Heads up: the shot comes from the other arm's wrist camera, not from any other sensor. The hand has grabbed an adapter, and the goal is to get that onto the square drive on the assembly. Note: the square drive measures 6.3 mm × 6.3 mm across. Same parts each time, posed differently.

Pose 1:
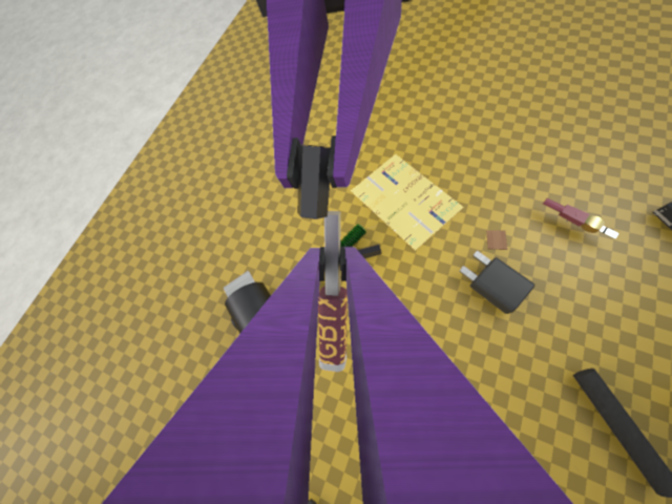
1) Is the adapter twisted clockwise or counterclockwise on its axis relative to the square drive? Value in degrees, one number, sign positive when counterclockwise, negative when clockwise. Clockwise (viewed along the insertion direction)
-2
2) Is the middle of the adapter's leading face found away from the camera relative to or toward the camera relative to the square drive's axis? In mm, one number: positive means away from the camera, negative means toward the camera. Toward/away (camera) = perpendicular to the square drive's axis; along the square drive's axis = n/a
-6.1
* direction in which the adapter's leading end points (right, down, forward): [-0.08, 0.92, 0.38]

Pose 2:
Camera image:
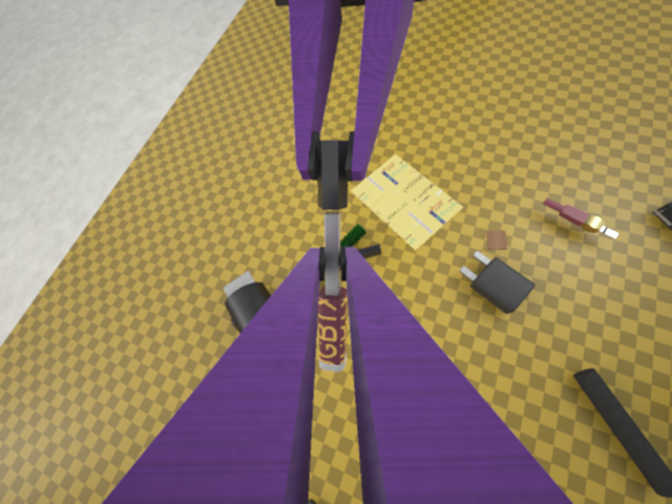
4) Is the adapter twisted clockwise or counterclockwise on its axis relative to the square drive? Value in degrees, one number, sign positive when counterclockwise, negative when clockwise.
0
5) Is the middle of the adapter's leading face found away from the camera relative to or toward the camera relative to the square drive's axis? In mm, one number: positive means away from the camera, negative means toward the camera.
0.0
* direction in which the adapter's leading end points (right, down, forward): [0.00, 0.93, 0.38]

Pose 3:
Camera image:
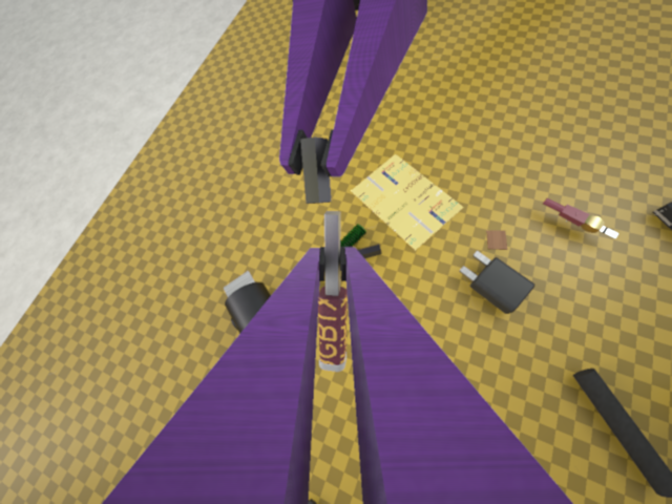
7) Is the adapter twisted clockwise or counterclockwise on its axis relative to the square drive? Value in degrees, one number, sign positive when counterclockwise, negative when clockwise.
-12
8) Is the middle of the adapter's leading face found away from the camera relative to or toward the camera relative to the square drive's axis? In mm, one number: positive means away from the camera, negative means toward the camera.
7.2
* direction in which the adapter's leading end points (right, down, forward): [0.06, 0.98, 0.20]

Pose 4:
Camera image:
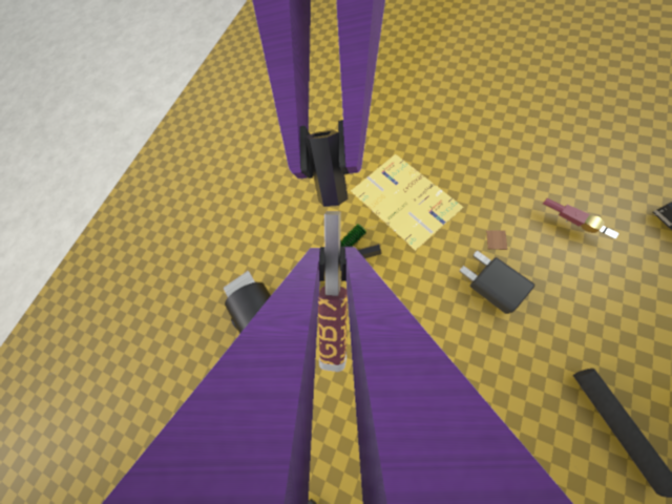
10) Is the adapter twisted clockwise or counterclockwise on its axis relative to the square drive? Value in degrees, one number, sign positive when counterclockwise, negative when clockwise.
0
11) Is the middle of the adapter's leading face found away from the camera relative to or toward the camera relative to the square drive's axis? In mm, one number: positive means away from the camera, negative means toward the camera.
-1.3
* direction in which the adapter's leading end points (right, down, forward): [0.16, 0.82, 0.55]

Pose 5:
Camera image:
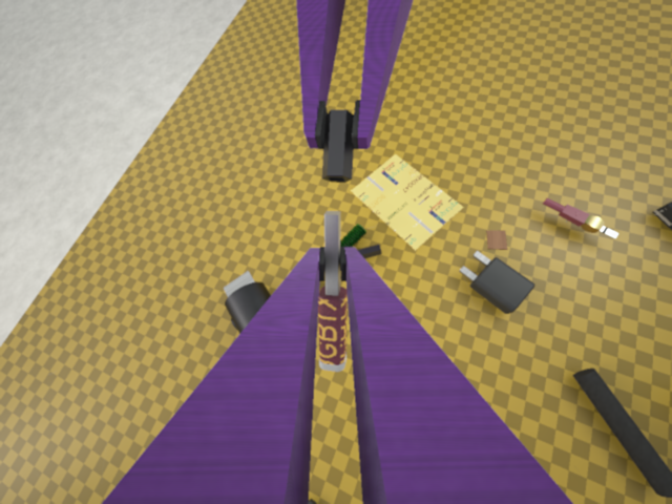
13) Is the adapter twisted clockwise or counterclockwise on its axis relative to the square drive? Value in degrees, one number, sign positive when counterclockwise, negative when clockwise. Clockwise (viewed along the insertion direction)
0
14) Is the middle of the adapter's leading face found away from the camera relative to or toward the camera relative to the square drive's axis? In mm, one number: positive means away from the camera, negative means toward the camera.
3.4
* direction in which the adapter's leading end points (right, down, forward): [-0.06, 1.00, 0.01]

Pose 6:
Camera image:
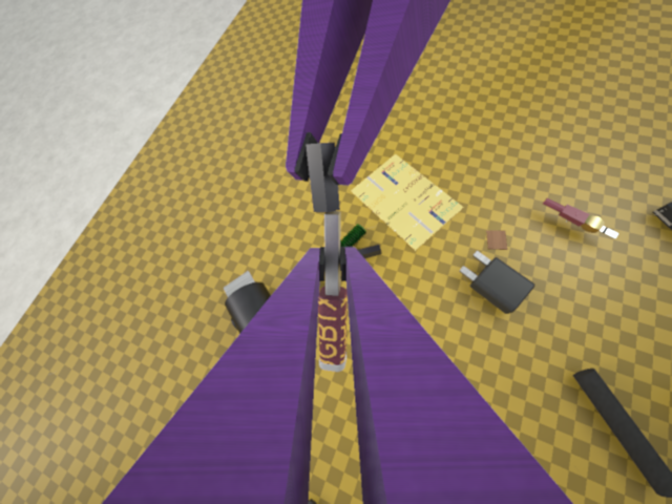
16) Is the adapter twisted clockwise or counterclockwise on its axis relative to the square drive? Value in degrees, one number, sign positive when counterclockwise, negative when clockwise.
-17
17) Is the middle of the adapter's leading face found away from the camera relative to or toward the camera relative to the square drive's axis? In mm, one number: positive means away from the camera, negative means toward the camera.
0.3
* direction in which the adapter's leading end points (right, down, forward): [0.08, 0.93, 0.36]

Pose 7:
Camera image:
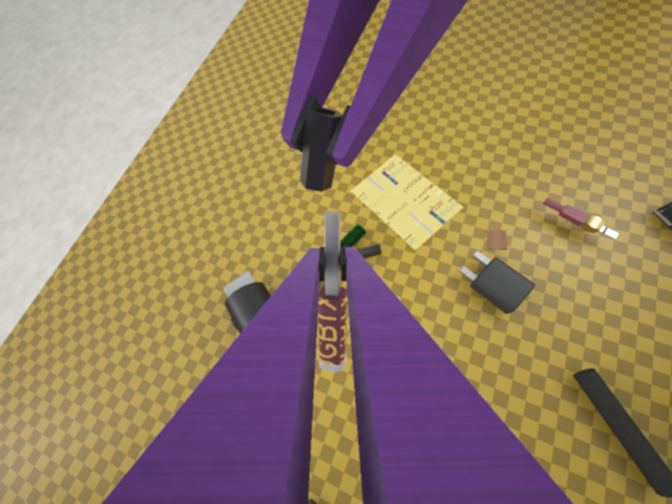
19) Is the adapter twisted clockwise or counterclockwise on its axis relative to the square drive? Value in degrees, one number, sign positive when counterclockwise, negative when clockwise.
5
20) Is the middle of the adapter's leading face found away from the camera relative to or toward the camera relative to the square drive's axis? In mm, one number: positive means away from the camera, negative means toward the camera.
-6.2
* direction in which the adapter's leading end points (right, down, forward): [-0.17, 0.78, 0.61]

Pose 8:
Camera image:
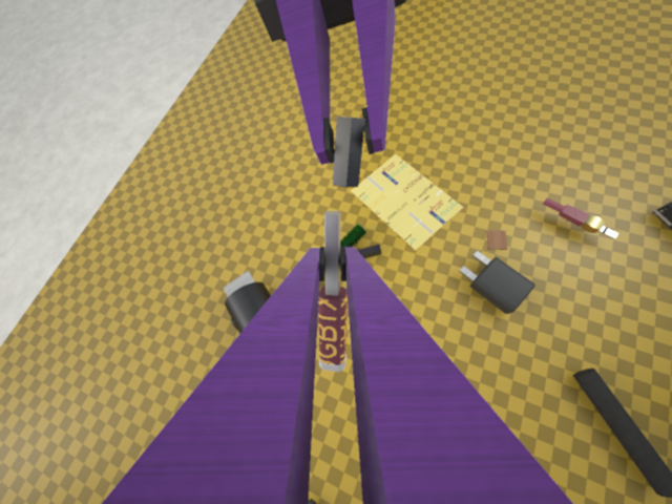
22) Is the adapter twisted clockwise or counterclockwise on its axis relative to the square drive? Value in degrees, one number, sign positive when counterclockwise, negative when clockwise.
-20
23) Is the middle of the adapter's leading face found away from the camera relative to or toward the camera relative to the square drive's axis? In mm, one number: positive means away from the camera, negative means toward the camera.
7.0
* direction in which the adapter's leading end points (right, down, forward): [-0.07, 0.92, 0.38]
